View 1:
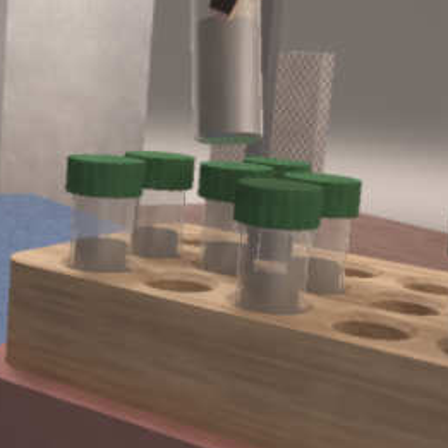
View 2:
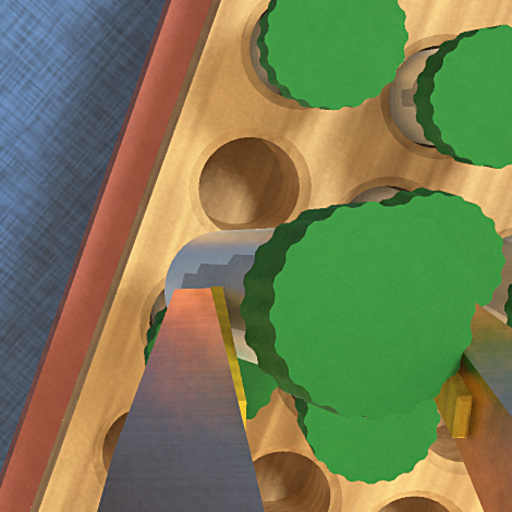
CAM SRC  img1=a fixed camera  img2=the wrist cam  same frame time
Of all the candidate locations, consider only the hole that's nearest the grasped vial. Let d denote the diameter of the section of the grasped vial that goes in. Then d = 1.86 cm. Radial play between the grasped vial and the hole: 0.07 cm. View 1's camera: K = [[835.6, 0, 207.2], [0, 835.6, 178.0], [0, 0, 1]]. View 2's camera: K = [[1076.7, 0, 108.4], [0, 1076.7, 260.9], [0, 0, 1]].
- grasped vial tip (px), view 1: (228, 140)
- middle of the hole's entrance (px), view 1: (179, 281)
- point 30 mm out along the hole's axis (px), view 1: (187, 178)
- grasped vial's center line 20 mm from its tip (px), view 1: (226, 67)
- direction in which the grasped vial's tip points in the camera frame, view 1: [0.02, 1.00, -0.09]
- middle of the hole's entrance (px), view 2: (250, 188)
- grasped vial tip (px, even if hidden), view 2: (220, 289)
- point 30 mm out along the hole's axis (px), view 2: (271, 203)
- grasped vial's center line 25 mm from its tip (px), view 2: (272, 296)
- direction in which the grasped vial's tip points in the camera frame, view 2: [-0.18, -0.01, 0.98]
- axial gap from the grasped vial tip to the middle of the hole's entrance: 42 mm
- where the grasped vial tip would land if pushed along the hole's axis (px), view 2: (200, 251)
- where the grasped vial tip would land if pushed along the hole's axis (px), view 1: (215, 295)
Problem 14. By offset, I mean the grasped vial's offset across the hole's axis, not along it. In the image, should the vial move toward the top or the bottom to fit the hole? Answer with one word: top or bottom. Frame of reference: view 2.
top
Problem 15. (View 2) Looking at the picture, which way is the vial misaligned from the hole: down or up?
Down
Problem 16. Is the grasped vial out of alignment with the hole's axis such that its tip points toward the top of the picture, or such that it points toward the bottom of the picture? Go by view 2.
down
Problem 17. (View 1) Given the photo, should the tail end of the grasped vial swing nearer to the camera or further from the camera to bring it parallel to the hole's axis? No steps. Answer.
nearer
